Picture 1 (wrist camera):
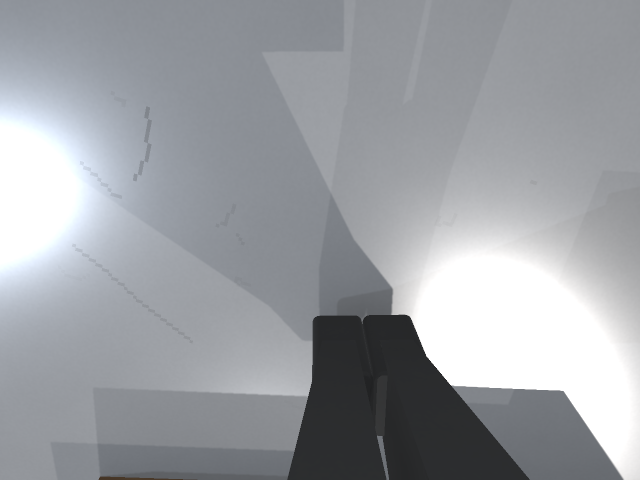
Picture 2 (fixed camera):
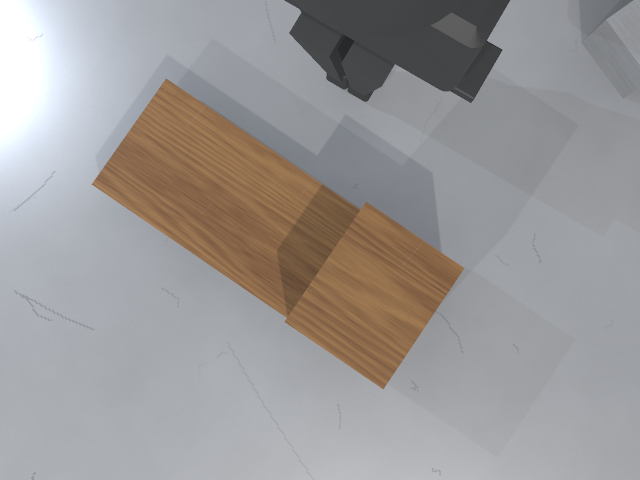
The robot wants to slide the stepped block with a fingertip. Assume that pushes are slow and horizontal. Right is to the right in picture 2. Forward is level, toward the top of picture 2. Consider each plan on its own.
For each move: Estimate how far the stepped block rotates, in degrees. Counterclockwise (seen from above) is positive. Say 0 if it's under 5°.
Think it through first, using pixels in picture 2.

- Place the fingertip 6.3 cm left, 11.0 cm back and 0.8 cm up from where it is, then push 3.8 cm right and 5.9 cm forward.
Center of mass: (307, 252)
Path: (209, 324) to (296, 188)
Looking along the push, its line passes 1.9 cm left of the center of mass.
Pushing on the left turns it clockwise.
Answer: -37

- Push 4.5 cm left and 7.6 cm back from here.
Center of mass: (307, 252)
Path: (353, 77) to (253, 246)
Looking along the push, its line passes 2.2 cm right of the center of mass.
Pushing on the right turns it counterclockwise.
Answer: 33

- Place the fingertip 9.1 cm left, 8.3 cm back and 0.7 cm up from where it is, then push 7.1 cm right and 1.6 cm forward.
Center of mass: (307, 252)
Path: (146, 262) to (310, 224)
Looking along the push, its line passes 1.2 cm left of the center of mass.
Pushing on the left turns it clockwise.
Answer: -27

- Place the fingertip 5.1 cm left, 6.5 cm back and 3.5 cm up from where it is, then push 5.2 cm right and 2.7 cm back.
Center of mass: (307, 252)
Path: (231, 213) to (361, 280)
Looking along the push, its line passes 0.1 cm right of the center of mass.
That leaves almost no lever to turn it.
Answer: 0

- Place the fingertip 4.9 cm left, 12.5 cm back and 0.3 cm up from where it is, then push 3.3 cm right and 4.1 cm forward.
Center of mass: (307, 252)
Path: (243, 356) to (319, 262)
Looking along the push, its line passes 0.7 cm right of the center of mass.
Pushing on the right turns it counterclockwise.
Answer: 21

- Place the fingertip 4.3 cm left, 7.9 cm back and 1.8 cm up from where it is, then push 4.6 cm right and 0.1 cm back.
Center of mass: (307, 252)
Path: (253, 250) to (363, 253)
The line of the push goes through the center of mass.
That leaves almost no lever to turn it.
Answer: 0
